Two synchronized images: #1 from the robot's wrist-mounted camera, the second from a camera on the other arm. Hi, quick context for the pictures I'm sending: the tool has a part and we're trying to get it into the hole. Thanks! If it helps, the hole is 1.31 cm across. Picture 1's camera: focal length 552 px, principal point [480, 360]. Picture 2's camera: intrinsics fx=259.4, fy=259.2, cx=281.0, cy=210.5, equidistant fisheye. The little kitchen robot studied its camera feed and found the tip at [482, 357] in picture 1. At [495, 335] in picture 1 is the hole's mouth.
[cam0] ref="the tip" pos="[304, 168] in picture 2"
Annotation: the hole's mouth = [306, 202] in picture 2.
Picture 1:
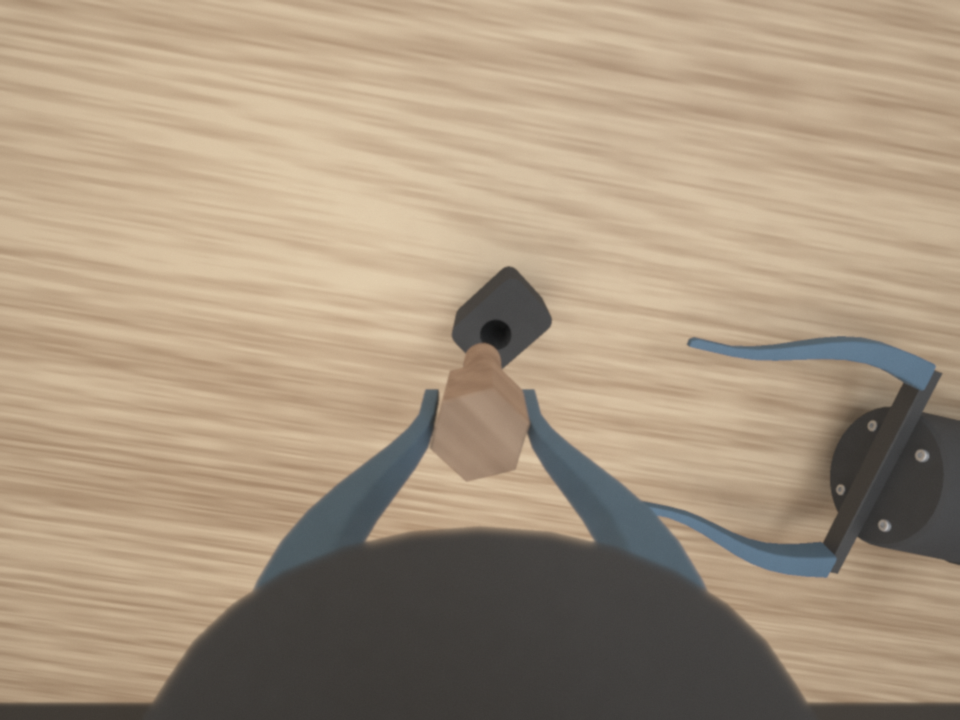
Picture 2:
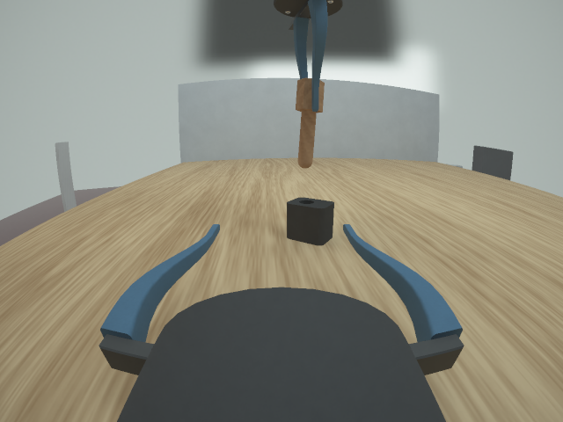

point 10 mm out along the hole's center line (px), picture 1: [496, 341]
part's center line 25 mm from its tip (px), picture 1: [481, 375]
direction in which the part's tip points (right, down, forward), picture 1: [0.01, -0.24, 0.97]
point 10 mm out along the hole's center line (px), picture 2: [306, 190]
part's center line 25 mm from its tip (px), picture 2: [306, 139]
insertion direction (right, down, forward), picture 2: [0.01, 0.96, 0.29]
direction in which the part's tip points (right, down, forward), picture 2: [-0.07, 0.96, 0.26]
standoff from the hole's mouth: 29 mm
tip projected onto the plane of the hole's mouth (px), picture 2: [304, 200]
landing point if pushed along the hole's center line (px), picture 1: [482, 335]
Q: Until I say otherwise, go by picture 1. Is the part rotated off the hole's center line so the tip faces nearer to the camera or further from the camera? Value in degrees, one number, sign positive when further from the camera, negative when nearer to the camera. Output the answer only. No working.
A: 4.7
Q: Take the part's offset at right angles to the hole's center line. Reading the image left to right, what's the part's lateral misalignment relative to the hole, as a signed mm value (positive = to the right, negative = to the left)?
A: -5 mm
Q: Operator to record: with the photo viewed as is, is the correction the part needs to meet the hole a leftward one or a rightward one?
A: Rightward
